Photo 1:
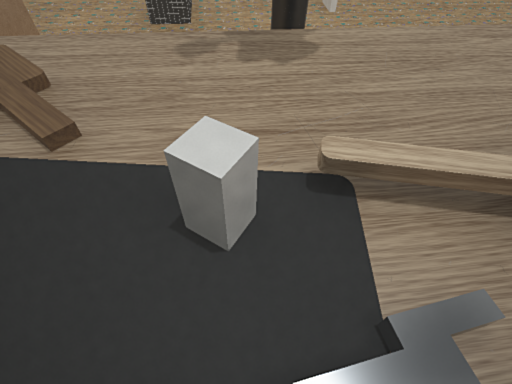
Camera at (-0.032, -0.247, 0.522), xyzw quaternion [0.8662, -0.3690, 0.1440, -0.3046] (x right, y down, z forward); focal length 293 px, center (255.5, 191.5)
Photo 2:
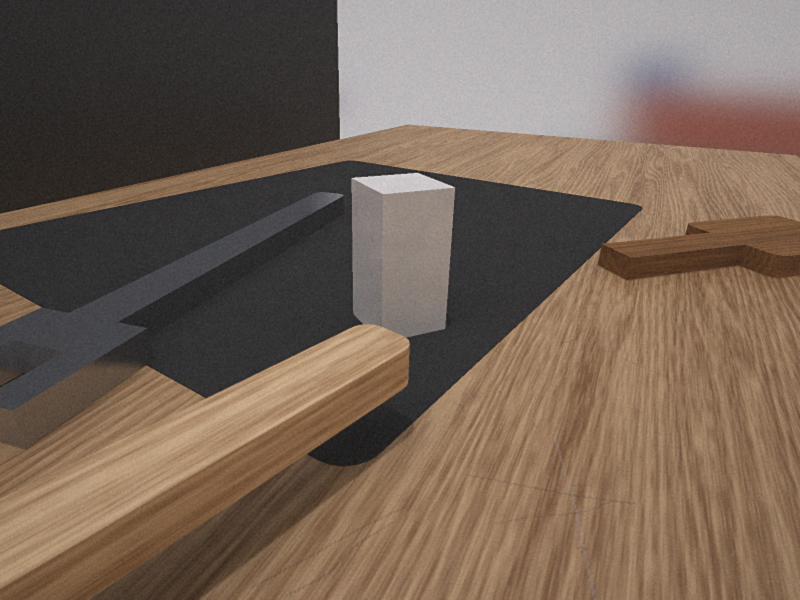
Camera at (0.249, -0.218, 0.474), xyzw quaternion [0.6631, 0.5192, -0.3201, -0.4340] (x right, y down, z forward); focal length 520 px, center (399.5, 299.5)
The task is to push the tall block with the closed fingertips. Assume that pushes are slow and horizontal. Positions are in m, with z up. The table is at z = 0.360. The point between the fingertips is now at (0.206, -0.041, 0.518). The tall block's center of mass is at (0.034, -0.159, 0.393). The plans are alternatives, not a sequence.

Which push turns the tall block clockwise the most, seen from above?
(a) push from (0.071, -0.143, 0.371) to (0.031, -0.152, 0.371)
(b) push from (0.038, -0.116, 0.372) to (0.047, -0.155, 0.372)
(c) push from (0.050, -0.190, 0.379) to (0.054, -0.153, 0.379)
(b)
